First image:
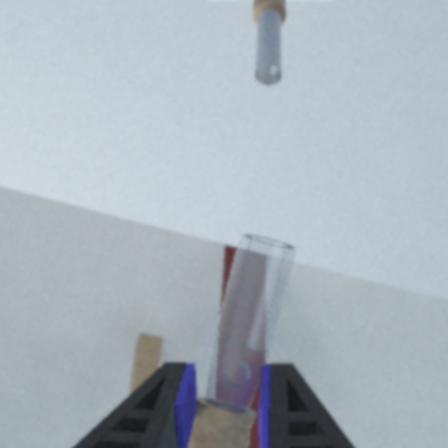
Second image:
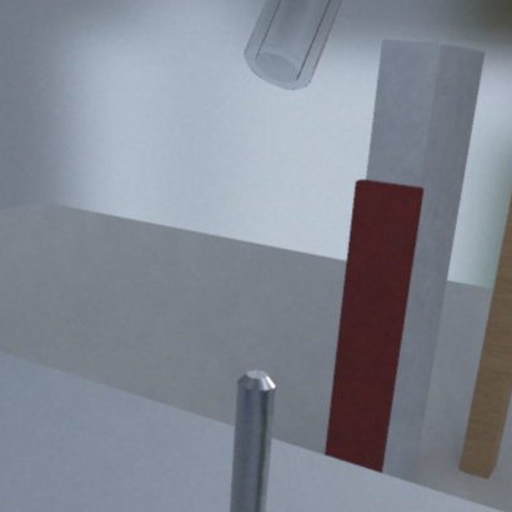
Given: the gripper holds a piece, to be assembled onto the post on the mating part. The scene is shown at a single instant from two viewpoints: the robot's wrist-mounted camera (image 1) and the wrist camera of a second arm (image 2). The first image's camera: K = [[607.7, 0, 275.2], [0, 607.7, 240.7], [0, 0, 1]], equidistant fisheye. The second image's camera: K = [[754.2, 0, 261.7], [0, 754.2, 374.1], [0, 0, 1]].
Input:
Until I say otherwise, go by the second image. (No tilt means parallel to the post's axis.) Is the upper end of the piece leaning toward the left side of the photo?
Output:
No

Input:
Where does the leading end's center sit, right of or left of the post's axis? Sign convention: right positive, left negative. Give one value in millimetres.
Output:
-0.3

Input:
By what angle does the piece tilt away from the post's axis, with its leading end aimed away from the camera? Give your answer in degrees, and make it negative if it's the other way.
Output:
-31

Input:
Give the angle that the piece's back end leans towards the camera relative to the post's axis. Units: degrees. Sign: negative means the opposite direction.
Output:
-31

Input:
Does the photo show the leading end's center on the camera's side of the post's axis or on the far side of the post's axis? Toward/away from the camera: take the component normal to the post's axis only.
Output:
Far side

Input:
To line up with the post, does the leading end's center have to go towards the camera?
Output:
Yes
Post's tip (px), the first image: [268, 79]
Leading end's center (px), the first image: [269, 241]
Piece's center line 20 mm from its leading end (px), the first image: [247, 325]
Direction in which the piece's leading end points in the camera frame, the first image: [0.25, -0.96, 0.12]
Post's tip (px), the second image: [257, 374]
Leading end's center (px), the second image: [277, 68]
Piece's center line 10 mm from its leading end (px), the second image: [296, 21]
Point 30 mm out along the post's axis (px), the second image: [267, 231]
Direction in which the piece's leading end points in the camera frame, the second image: [-0.36, 0.92, -0.14]
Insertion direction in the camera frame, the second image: [-0.07, 0.92, 0.38]
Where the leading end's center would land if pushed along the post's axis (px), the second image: [256, 368]
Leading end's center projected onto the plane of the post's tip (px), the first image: [270, 88]

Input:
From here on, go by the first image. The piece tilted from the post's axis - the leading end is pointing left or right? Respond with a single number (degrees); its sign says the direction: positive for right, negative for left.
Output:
14

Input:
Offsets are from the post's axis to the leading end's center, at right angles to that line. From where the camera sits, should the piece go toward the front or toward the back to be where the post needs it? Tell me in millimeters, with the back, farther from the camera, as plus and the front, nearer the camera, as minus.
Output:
-3.4 mm

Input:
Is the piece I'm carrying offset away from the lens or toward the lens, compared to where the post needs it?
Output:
It's offset away from the lens.
